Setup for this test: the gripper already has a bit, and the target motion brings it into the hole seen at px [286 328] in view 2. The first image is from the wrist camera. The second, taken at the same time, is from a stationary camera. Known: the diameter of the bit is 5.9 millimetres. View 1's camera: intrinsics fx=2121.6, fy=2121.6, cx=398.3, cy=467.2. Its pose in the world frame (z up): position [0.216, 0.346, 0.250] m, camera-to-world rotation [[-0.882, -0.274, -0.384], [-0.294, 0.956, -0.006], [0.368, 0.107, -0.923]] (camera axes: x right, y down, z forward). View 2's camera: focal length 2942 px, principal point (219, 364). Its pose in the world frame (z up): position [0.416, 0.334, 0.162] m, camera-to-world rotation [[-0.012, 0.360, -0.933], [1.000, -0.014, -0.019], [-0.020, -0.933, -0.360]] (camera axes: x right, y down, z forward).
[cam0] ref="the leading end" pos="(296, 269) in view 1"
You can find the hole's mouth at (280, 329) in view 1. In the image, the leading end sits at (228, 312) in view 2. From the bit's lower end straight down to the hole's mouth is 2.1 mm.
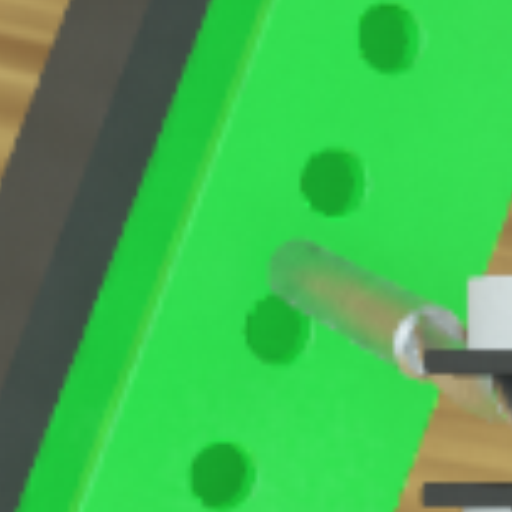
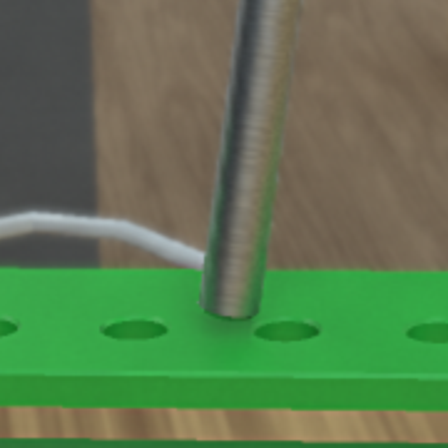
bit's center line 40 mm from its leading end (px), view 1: (464, 363)
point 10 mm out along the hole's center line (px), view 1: (316, 334)
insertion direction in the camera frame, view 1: [-0.37, -0.11, 0.92]
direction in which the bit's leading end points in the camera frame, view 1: [-0.35, -0.26, 0.90]
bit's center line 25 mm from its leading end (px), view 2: (263, 54)
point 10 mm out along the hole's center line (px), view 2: (285, 228)
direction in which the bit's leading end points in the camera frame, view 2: [-0.13, 0.94, 0.32]
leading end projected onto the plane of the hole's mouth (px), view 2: (228, 333)
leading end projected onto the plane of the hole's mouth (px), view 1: (288, 269)

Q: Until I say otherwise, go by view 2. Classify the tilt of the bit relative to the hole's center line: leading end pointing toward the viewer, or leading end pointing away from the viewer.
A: toward

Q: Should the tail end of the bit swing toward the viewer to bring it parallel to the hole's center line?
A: yes

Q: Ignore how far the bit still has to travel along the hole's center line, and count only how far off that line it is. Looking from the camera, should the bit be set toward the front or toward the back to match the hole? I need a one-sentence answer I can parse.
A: It should be set toward the back.

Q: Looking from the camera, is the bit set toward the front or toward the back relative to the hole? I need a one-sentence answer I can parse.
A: It is set toward the front.

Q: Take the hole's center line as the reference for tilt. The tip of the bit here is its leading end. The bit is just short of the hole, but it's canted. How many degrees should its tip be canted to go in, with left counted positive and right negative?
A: -8°
